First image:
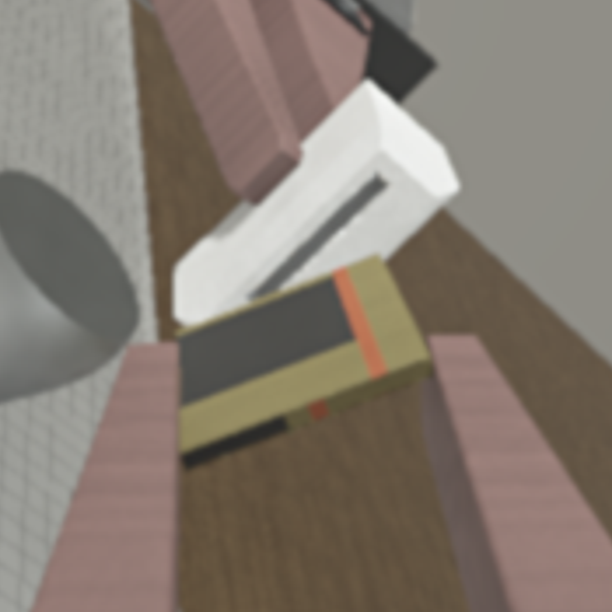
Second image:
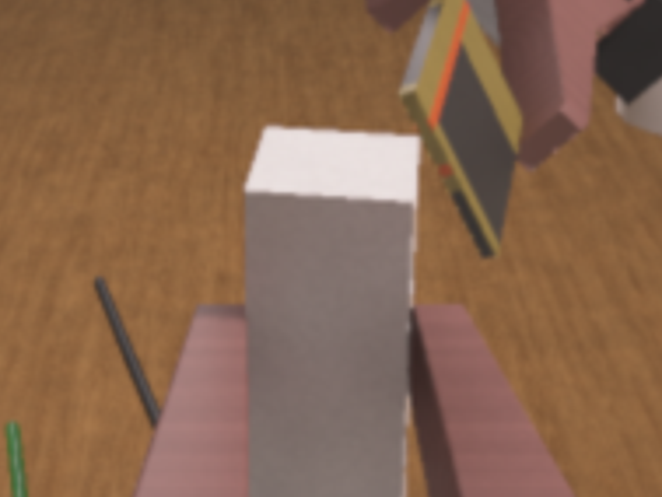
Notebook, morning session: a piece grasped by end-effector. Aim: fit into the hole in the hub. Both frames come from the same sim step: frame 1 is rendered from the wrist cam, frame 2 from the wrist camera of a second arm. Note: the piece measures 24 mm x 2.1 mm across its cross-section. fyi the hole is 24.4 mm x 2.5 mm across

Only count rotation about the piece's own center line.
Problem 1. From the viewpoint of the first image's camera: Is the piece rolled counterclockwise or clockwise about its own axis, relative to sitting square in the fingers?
counterclockwise

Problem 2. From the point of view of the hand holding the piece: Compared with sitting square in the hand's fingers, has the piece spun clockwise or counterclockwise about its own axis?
counterclockwise

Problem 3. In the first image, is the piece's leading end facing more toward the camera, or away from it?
away

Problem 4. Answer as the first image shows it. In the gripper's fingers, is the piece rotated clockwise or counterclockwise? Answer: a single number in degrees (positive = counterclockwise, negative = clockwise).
20.1

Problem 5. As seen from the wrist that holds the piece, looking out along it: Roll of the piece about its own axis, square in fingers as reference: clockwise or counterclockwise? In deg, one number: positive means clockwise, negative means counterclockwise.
-20.1

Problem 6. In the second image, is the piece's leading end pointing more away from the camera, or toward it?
toward
